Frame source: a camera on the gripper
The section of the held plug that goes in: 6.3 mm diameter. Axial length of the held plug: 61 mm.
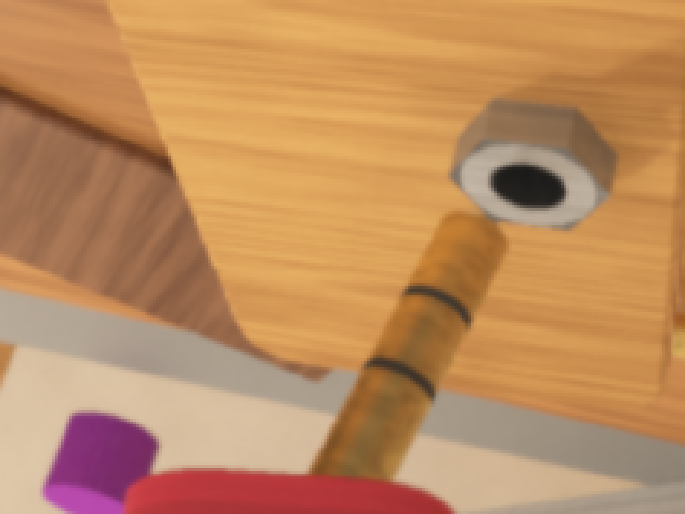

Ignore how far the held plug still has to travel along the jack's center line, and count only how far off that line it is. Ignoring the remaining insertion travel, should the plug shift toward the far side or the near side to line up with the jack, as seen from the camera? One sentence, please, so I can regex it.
It should shift toward the near side.
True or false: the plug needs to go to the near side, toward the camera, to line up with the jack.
True
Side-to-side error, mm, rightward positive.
-3.4 mm
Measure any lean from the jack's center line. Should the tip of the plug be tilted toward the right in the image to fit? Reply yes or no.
no
